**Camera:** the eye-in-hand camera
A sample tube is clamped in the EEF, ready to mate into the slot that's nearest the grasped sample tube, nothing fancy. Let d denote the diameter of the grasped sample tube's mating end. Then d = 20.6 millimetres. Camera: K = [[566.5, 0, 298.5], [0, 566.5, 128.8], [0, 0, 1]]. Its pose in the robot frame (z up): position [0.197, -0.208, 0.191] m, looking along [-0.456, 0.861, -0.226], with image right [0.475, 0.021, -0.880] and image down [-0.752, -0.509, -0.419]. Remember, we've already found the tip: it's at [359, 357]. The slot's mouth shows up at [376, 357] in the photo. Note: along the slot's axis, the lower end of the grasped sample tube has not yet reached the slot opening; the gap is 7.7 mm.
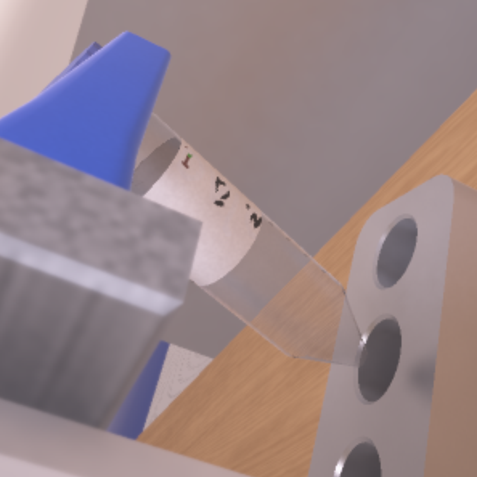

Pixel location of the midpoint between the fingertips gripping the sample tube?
[112, 125]
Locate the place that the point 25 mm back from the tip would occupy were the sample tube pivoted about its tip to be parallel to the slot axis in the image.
[268, 322]
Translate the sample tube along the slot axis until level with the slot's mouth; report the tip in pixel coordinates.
[385, 367]
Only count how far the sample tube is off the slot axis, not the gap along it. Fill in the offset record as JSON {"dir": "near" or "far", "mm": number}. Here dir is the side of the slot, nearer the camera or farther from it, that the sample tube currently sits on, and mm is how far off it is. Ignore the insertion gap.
{"dir": "near", "mm": 6.1}
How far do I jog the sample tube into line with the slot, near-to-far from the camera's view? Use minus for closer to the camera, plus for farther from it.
+6.1 mm
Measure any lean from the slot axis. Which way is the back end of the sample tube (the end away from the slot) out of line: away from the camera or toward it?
Toward it
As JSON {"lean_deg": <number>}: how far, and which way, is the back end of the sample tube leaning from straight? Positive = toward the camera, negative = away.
{"lean_deg": 15}
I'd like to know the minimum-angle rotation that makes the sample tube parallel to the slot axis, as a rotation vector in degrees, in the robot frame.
[0, -21, 0]
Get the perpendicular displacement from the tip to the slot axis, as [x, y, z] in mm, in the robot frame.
[-3.5, 5.2, 0.0]
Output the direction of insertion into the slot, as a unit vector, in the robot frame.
[0.00, 0.00, -1.00]
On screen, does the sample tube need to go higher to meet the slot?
Yes
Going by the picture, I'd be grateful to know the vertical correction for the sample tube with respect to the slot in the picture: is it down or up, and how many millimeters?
Up, 1.4 mm
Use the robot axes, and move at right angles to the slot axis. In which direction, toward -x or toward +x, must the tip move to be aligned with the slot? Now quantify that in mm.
3.5 mm -x
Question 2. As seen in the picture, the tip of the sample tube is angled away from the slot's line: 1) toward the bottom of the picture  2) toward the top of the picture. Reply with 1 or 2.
1
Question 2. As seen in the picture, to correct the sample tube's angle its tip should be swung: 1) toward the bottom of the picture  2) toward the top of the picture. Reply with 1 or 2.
2
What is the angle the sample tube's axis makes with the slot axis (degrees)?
21
